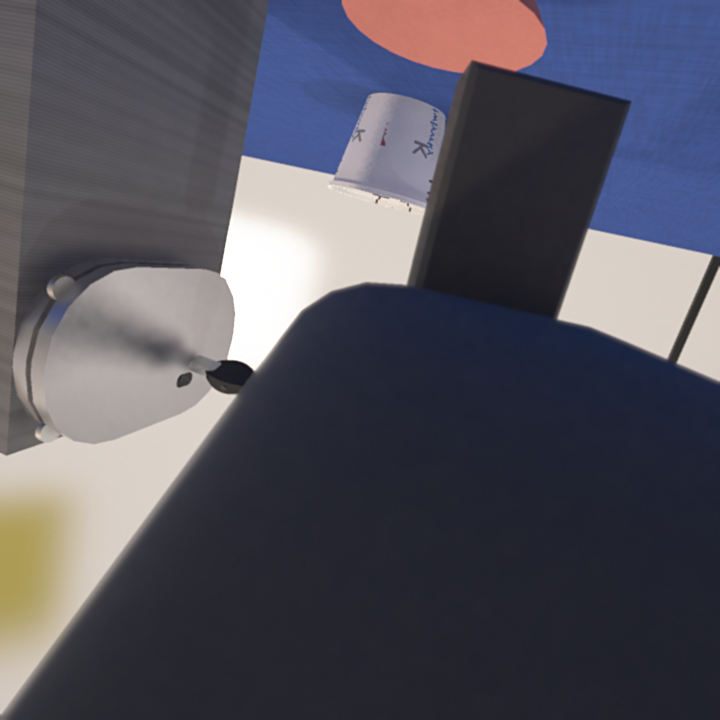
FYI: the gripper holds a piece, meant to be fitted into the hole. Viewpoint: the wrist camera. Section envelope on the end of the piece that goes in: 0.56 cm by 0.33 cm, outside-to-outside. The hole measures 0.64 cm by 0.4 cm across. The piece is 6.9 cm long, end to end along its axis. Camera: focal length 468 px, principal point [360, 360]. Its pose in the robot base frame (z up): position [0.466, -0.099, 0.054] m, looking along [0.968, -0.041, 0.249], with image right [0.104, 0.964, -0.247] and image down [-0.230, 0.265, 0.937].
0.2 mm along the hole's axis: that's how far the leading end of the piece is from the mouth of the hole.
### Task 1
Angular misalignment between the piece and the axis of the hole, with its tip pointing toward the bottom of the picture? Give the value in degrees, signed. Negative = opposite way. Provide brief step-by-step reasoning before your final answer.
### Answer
Tip at [195, 362]
10 mm back along its center line: [225, 374]
If it were straight, that would be at [225, 374]
The difference has a component of 0.1 px toward the top of the picture
At about 3.69 px/mm, that's 0.1 / 3.69 = 0.0 mm
Its tail end leans asin(0.0 / 10) = 0° that way
=> 0
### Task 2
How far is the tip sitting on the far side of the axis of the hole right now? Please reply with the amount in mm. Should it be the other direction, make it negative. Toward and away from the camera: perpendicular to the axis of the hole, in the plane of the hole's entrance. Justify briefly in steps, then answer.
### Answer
Tip at [195, 362], hole at [184, 379]
Gap along the axis ≈ 0.2 mm
Pushed straight in, it lands at [194, 362]
Its miss has a component of 2.2 px to the far side
Scale that way ≈ 2.11 px/mm
Offset = 2.2 / 2.11 = 1.0 mm
=> +1.0
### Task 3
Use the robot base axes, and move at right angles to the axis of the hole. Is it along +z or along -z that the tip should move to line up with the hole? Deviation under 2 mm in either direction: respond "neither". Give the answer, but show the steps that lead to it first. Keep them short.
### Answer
Move toward the bottom of the picture ≈ 5.4 mm, along [-0.40, -0.10, 0.91]
Move to the far side ≈ -1.1 mm, along [0.89, 0.21, 0.41]
z: 5.4 × 0.91 + -1.1 × 0.41 = 4.5 mm
=> +z
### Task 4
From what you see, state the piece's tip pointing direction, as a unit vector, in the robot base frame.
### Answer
[0.23, -0.97, 0.00]
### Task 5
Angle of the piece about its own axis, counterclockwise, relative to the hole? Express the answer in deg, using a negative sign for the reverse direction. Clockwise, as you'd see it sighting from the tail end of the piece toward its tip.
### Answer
+22
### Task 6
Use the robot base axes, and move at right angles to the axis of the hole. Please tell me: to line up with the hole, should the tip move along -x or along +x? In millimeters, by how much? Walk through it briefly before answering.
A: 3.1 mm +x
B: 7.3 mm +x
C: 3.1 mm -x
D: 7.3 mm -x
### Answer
Move toward the bottom of the picture ≈ 5.4 mm, along [-0.40, -0.10, 0.91]
Move to the far side ≈ -1.1 mm, along [0.89, 0.21, 0.41]
x: 5.4 × -0.4 + -1.1 × 0.89 = -3.1 mm
=> C
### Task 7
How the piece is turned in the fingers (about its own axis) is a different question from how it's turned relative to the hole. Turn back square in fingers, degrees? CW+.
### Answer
+21°
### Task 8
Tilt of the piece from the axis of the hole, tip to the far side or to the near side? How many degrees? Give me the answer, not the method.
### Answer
0°
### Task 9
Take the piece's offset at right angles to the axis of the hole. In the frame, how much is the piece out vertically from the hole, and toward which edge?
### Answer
5.4 mm, toward the top edge
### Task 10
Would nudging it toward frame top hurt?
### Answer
Yes
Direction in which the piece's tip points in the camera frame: [-0.91, -0.31, 0.26]
